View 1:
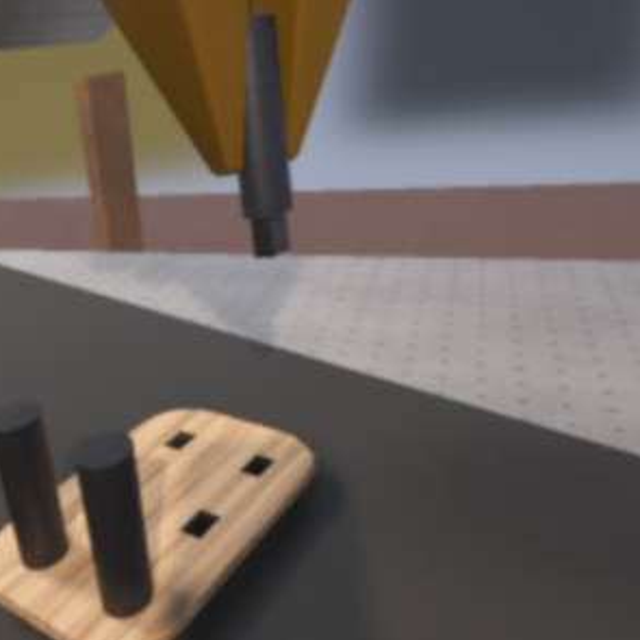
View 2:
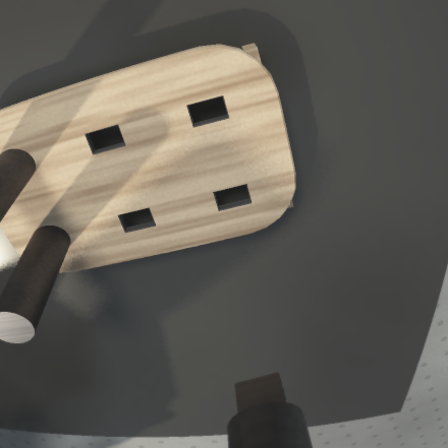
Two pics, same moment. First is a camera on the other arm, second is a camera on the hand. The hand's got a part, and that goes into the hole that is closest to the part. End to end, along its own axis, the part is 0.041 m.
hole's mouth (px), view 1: [257, 465]
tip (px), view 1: [272, 254]
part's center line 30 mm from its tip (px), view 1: [254, 89]
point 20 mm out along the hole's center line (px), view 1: [255, 391]
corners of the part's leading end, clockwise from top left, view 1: [254, 259], [271, 250], [290, 249], [274, 258]
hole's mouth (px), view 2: [232, 197]
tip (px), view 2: [259, 385]
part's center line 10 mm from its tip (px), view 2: [267, 434]
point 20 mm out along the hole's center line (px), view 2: [238, 245]
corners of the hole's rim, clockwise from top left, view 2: [214, 192], [246, 184], [250, 202], [219, 210]
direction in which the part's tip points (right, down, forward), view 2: [0.02, -0.31, 0.95]
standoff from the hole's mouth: 52 mm
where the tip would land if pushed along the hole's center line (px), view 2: [237, 214]
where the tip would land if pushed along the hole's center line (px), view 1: [276, 471]
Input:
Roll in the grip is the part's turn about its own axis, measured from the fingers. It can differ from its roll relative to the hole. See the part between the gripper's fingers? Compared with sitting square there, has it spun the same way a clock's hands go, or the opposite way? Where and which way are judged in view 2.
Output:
It has spun the opposite way to a clock's hands, by 20°.
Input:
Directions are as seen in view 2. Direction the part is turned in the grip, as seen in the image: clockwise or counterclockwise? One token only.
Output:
counterclockwise
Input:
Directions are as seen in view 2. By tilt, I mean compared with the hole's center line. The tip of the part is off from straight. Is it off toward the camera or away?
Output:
away
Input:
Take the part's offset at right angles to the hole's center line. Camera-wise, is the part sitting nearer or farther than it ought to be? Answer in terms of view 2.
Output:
farther
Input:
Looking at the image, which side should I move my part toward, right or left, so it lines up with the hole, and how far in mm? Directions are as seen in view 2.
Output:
Left, 1 mm
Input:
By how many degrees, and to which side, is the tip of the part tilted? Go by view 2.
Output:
2° to the left
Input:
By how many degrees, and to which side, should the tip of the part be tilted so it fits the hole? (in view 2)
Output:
2° to the right
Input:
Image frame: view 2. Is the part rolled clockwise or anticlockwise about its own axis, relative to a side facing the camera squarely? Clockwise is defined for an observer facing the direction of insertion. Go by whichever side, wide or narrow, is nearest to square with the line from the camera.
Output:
anticlockwise
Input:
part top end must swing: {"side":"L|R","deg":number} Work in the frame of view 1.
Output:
{"side":"R","deg":5}
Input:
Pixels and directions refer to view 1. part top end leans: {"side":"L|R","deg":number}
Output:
{"side":"L","deg":5}
